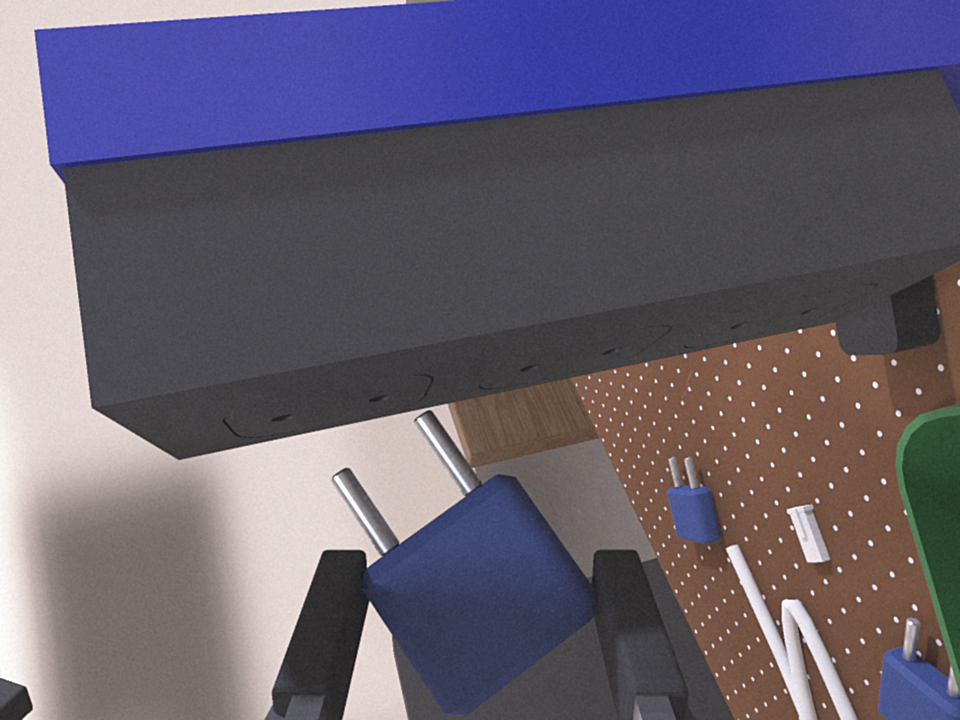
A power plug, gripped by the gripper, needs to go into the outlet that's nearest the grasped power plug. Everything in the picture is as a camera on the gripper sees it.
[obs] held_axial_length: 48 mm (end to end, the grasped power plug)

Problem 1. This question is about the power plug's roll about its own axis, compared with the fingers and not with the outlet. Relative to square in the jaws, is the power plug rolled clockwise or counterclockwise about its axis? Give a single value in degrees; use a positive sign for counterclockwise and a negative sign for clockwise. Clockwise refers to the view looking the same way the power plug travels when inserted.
-3
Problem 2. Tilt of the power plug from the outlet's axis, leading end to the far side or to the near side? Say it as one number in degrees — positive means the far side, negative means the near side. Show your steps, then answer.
If it were straight, the power plug would be seen about 82° from end-on
It's seen about 85° from end-on
Its tail end leans 85 - 82 = 3° to the far side, so its leading end points to the near side
=> -3
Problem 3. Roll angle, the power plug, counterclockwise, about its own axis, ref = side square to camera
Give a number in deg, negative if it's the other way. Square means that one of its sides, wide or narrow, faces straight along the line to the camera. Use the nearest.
+3
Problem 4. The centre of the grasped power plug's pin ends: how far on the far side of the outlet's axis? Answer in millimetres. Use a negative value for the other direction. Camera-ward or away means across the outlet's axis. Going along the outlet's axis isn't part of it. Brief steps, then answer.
Leading end at (380, 443), outlet at (332, 408)
Gap along the axis ≈ 9.4 mm
Pushed straight in, it lands at (370, 396)
Its miss has a component of 3.2 px to the near side
Scale that way ≈ 1.07 px/mm
Offset = 3.2 / 1.07 = 3.0 mm
=> -3.0
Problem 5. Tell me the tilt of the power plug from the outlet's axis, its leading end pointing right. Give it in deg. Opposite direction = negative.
-22
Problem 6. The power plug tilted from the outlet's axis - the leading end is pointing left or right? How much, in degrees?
Left, 22°
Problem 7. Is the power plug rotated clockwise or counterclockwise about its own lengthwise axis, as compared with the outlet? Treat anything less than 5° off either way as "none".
Counterclockwise
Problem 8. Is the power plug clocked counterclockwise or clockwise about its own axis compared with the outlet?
Counterclockwise
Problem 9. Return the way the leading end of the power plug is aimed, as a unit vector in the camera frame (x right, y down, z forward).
[-0.58, -0.81, 0.11]
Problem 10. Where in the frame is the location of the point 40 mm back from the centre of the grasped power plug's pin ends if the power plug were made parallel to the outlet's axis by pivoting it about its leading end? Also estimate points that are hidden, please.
(427, 660)
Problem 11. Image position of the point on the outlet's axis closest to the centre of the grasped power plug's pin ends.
(342, 454)
